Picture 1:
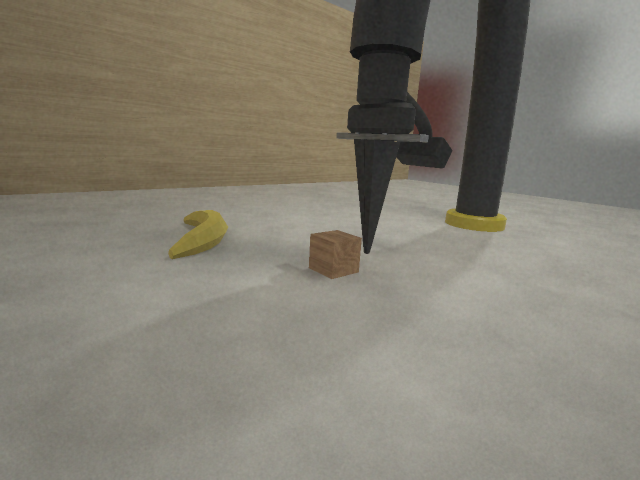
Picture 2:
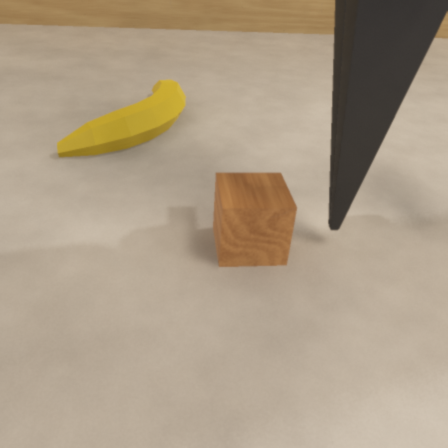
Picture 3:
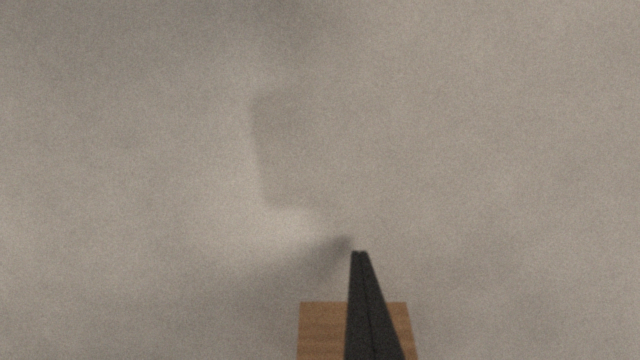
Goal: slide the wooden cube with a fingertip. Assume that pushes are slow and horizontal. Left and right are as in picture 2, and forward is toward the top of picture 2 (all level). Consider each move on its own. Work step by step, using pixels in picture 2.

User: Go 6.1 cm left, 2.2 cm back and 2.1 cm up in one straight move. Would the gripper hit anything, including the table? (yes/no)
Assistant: Path of the gripper's tip: (333, 228) to (215, 210)
Height above the table: 1.0 cm to 3.1 cm
After 2.5 cm, a finger hits the wooden cube at (292, 198).
Answer: yes

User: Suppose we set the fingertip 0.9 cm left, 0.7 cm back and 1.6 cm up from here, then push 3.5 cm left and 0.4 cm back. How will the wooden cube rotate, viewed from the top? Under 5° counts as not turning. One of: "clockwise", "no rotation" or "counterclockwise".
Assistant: Center of mass: (250, 218)
Path: (324, 207) to (253, 208)
Looking along the push, its line passes 0.5 cm left of the center of mass.
Pushing on the left turns it clockwise.
Answer: clockwise

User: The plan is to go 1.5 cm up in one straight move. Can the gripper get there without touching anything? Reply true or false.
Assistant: Path of the gripper's tip: (333, 228) to (339, 202)
Height above the table: 1.0 cm to 2.5 cm
Nothing is in the way.
Answer: true

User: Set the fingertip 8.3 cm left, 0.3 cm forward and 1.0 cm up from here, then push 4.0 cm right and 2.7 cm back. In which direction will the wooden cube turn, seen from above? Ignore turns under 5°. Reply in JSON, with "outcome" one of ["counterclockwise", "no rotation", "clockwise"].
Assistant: Center of mass: (250, 218)
Path: (171, 201) to (255, 236)
Looking along the push, its line passes 1.6 cm right of the center of mass.
Pushing on the right turns it counterclockwise.
Answer: {"outcome": "counterclockwise"}

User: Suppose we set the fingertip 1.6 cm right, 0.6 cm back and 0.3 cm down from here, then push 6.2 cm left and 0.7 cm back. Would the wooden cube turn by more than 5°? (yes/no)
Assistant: Center of mass: (250, 218)
Path: (364, 242) to (244, 244)
Looking along the push, its line passes 0.8 cm left of the center of mass.
Pushing on the left turns it clockwise.
Answer: yes
